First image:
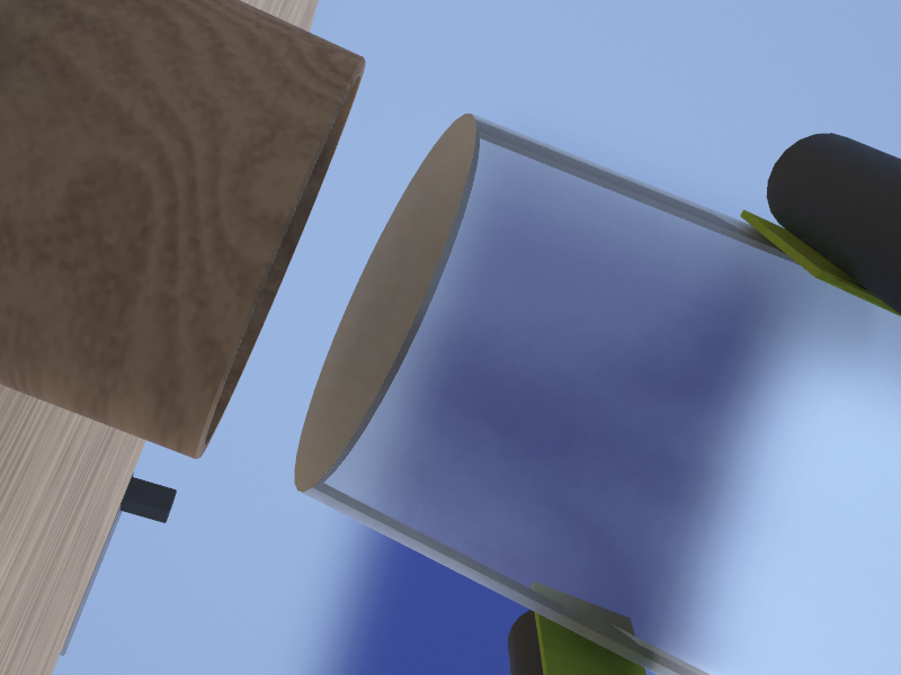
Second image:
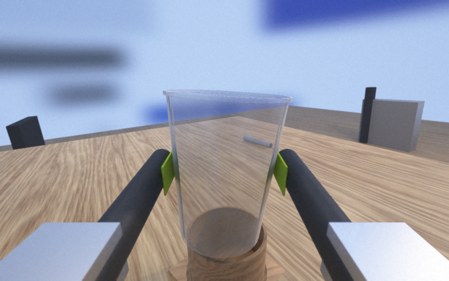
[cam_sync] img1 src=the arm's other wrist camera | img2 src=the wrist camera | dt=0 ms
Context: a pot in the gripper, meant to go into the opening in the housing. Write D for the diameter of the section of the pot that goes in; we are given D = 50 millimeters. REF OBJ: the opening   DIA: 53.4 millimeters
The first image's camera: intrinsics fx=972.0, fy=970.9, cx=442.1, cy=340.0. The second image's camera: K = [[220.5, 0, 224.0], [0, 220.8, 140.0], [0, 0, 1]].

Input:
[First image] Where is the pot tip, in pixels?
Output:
(378, 300)
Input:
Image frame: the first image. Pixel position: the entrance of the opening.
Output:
(283, 261)
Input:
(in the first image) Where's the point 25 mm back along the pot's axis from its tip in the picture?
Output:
(554, 379)
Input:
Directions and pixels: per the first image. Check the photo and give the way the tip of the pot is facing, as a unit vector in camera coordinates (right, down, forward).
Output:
[-0.89, -0.40, -0.23]
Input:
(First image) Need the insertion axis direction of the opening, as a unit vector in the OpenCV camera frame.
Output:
[-0.91, -0.38, -0.14]
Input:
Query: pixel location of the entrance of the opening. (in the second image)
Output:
(226, 229)
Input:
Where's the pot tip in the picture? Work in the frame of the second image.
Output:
(220, 228)
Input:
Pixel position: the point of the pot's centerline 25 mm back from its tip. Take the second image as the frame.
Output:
(222, 193)
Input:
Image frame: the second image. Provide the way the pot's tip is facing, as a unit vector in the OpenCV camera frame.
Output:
[-0.05, 0.97, 0.25]
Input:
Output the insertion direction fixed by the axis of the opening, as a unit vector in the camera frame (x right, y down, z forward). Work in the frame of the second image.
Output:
[0.00, 0.95, 0.33]
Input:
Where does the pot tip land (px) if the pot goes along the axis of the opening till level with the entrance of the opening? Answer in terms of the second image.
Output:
(220, 244)
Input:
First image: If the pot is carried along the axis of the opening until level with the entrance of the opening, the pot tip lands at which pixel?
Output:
(280, 258)
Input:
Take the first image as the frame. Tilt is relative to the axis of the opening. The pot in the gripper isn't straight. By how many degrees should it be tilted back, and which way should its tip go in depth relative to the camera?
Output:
5.2°, tip away from the camera
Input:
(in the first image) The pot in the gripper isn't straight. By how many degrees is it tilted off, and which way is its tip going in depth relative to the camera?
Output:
5.2°, tip toward the camera
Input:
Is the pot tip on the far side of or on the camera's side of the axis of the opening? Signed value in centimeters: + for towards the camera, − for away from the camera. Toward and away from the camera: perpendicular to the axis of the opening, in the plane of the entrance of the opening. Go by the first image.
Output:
1.43
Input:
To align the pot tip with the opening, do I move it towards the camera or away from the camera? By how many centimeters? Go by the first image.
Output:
1.43 cm away
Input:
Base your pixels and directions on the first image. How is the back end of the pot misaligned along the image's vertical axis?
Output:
Tilted down
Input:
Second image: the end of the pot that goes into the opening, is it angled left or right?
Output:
left
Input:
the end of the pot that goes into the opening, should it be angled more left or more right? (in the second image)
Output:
right
